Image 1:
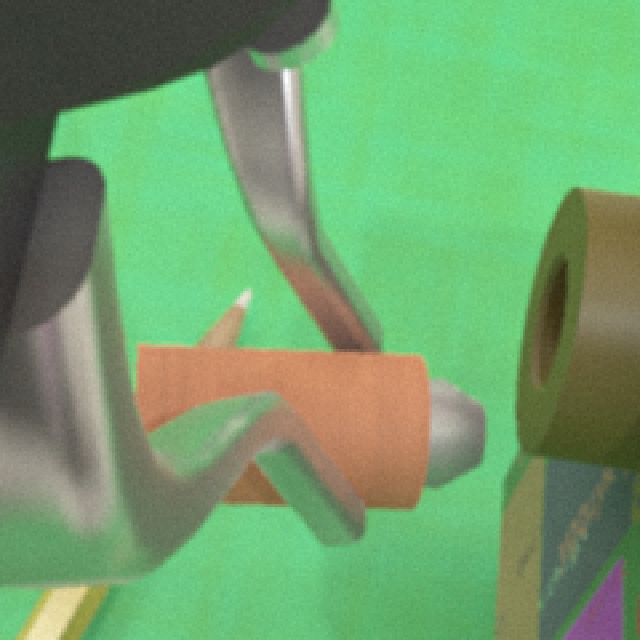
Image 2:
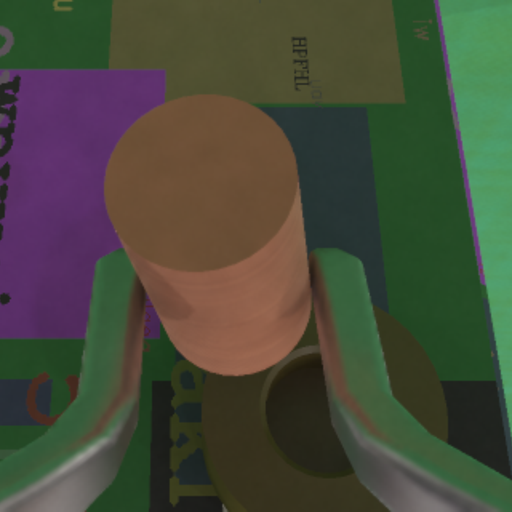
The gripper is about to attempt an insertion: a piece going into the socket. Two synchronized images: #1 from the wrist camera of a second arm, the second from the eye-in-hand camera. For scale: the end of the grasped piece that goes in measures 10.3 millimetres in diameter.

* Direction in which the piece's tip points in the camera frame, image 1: [1.00, 0.03, 0.04]
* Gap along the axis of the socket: 4.3 mm
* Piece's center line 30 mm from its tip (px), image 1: [160, 424]
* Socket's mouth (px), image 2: [324, 409]
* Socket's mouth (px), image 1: [548, 322]
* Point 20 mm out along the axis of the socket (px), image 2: [349, 348]
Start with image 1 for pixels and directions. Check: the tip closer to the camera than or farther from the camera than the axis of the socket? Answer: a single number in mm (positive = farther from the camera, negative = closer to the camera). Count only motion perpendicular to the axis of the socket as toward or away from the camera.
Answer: 1.7
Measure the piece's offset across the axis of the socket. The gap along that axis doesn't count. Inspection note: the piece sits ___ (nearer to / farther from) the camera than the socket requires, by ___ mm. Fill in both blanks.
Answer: Farther from, 1.7 mm
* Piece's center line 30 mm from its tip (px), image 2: [203, 192]
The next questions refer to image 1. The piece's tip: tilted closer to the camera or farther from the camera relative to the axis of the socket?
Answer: Farther
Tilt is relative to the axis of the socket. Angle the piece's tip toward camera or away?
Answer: toward
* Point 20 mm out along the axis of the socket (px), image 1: [333, 290]
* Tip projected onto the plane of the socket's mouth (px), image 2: [240, 332]
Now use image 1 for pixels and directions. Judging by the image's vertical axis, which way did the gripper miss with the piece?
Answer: Down
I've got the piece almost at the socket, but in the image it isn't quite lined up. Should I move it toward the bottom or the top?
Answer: top
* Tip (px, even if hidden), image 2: [241, 319]
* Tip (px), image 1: [478, 435]
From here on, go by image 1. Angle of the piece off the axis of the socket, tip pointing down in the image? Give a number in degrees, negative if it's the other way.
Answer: -6
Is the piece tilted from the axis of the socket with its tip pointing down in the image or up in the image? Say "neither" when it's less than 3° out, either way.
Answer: Up
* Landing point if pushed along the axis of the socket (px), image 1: [523, 442]
